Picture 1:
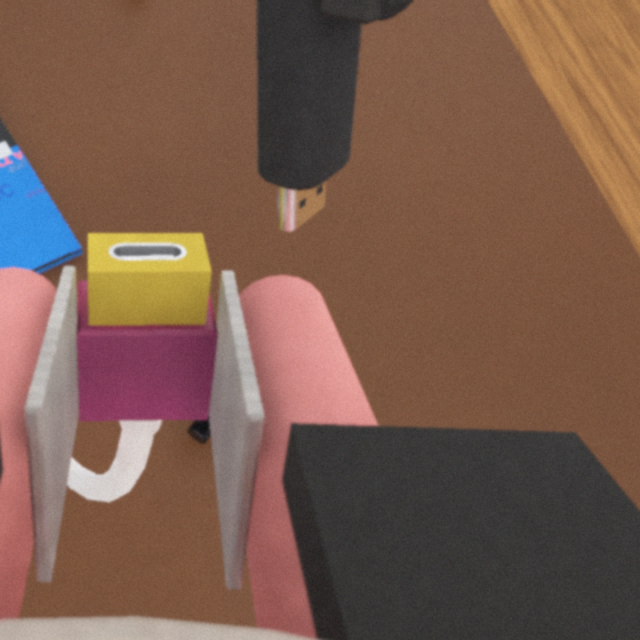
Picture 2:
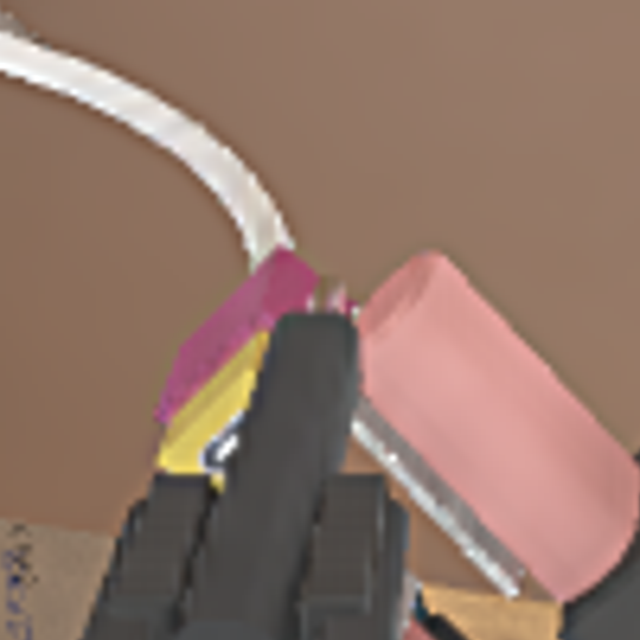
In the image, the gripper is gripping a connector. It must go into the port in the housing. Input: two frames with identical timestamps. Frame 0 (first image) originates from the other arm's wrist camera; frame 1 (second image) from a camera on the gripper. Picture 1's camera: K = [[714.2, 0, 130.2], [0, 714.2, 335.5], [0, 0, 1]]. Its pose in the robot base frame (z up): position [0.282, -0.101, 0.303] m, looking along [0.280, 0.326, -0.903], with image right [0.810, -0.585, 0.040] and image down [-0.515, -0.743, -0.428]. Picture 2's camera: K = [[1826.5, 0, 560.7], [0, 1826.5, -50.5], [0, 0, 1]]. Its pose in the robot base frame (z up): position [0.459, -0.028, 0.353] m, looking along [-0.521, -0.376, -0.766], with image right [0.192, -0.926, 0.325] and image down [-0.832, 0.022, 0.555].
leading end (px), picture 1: [301, 216]
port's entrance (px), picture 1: [147, 251]
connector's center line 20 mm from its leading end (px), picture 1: [308, 59]
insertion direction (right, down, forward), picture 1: [-0.02, 0.78, 0.62]
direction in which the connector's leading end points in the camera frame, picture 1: [0.12, 0.74, 0.66]
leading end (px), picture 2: [331, 308]
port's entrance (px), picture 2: [235, 441]
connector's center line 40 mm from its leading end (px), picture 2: [242, 620]
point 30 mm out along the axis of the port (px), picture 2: [176, 635]
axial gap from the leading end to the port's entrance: 3 mm
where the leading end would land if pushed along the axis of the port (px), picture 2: [334, 294]
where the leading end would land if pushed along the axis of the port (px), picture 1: [297, 236]
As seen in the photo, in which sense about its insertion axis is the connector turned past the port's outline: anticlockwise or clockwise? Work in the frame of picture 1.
anticlockwise
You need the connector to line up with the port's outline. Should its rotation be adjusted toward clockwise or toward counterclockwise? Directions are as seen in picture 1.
It should be adjusted toward clockwise.
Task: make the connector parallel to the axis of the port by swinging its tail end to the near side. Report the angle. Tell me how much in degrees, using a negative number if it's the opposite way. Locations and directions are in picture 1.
-4.7
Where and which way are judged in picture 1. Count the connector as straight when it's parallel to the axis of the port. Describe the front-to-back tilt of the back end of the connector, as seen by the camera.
Leaning toward the camera
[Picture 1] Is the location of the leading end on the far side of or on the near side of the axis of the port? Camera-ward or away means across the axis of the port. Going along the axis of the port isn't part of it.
far side
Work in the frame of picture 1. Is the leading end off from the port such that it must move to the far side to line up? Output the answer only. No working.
no
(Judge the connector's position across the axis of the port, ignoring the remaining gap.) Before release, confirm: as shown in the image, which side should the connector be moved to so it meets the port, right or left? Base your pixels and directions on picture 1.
Left
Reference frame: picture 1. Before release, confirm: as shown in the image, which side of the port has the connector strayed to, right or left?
Right
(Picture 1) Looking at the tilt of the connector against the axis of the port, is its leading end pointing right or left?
right
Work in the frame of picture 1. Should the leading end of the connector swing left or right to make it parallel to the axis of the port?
left
